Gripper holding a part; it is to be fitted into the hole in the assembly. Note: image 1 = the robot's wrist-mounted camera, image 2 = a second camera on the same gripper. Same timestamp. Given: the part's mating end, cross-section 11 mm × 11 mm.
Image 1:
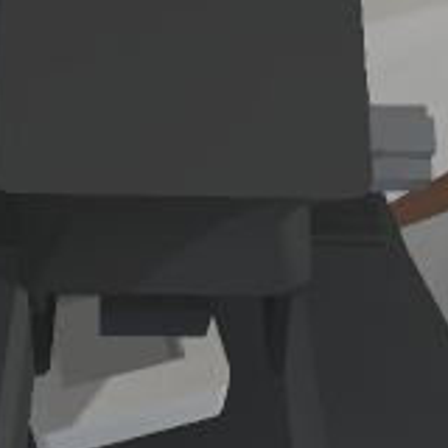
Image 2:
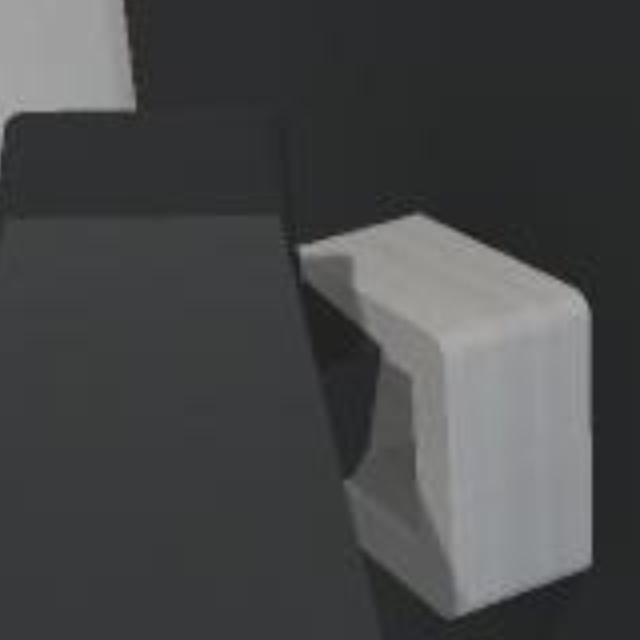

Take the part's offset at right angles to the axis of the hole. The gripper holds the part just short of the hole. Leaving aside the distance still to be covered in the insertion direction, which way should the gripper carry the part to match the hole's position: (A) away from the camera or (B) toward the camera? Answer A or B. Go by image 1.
B
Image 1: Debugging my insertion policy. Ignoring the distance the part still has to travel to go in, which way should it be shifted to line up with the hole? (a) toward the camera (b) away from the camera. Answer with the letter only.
a
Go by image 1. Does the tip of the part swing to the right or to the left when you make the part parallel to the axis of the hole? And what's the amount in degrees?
right, 1°
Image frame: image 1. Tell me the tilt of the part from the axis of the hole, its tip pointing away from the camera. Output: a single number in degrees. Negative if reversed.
6
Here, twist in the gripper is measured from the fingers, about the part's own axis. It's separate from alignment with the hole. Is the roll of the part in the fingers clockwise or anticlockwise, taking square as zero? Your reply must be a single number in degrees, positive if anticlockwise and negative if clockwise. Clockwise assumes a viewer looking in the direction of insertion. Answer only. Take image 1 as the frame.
0
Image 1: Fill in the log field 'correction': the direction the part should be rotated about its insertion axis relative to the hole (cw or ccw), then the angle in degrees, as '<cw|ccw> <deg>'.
ccw 15
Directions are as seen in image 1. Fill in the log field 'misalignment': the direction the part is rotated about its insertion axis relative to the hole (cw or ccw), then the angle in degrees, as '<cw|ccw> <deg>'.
cw 15
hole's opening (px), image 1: (108, 314)
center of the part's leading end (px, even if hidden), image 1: (152, 290)
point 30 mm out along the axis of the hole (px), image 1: (100, 193)
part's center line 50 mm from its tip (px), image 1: (178, 97)
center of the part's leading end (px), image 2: (336, 363)
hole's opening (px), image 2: (364, 428)
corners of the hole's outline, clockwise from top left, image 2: (314, 320), (407, 380), (416, 541), (326, 470)
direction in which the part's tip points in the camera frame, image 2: [0.86, -0.30, 0.41]
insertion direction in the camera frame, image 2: [0.91, -0.26, 0.32]
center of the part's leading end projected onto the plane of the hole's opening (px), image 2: (352, 358)
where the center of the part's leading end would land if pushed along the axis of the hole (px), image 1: (152, 294)
